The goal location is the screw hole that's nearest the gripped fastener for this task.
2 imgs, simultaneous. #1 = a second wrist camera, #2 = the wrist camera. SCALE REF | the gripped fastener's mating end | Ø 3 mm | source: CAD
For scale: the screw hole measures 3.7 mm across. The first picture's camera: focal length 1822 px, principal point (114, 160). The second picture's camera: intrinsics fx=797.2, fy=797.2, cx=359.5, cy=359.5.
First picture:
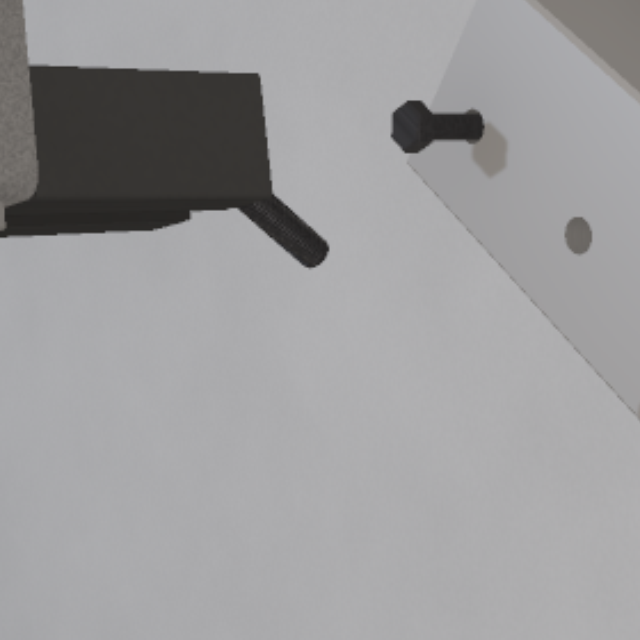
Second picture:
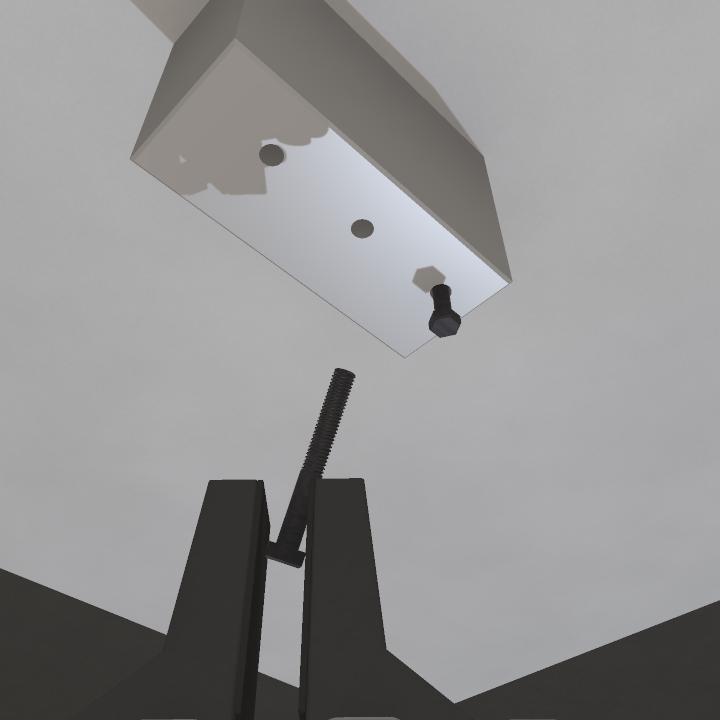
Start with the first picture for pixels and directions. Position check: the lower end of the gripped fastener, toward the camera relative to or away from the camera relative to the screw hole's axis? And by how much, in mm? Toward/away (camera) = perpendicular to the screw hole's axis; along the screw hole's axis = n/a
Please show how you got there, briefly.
The first picture: tip at (315, 254), screw hole at (578, 235)
The second picture: tip at (345, 372), screw hole at (362, 228)
Let g be the gap along the axis, d the offset away from the first picture's camera, and s the offset downward in the first picture
s ≈ 0.6 mm
In the first picture it looks 22.4 mm out along the axis: 0.73 g + 0.69 d = 22.4
In the second picture it looks -2.5 mm across the axis (right is positive): 0.99 d + 0.11 s = -2.5
Solving: g = 33.1 mm, d = -2.6 mm
=> toward, 2.6 mm
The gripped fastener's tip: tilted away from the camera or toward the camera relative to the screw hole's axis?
away
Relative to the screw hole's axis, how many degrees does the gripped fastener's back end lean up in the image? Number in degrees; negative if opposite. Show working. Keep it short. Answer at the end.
Tip at (315, 254)
10 mm back along its center line: (250, 196)
If it were straight, that would be at (218, 258)
The difference has a component of 59.8 px up in the image
At about 11.85 px/mm, that's 59.8 / 11.85 = 5.0 mm
Its back end leans asin(5.0 / 10) = 30° that way, so its tip points down in the image
=> 30
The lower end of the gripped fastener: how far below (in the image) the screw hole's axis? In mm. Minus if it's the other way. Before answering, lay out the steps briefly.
Tip at (315, 254), screw hole at (578, 235)
Gap along the axis ≈ 33.3 mm
Pushed straight in, it lands at (598, 241)
Its miss has a component of 6.5 px down in the image
Scale that way ≈ 10.32 px/mm
Offset = 6.5 / 10.32 = 0.6 mm
=> 0.6
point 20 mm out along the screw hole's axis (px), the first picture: (416, 242)
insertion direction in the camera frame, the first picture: [0.87, -0.01, 0.49]
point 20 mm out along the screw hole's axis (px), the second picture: (363, 310)
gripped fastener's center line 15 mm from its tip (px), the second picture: (308, 482)
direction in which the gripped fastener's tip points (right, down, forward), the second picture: [0.30, -0.92, 0.26]
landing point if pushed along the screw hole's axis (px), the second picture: (346, 224)
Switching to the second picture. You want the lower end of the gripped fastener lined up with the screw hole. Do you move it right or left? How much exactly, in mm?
right, 2.6 mm
